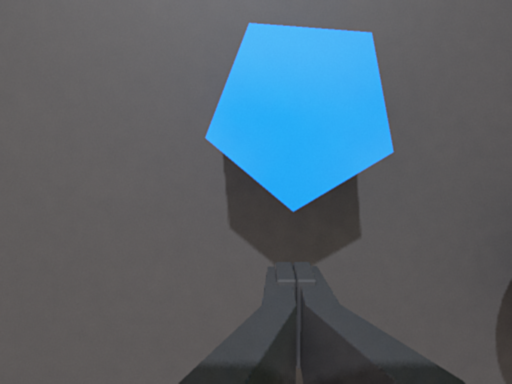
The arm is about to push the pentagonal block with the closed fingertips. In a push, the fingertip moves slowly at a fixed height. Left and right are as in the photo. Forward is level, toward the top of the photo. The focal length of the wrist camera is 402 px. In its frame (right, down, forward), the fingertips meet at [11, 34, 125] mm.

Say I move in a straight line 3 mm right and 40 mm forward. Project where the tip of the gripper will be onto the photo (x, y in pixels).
[305, 173]

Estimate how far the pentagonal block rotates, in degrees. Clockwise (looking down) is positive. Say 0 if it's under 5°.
0
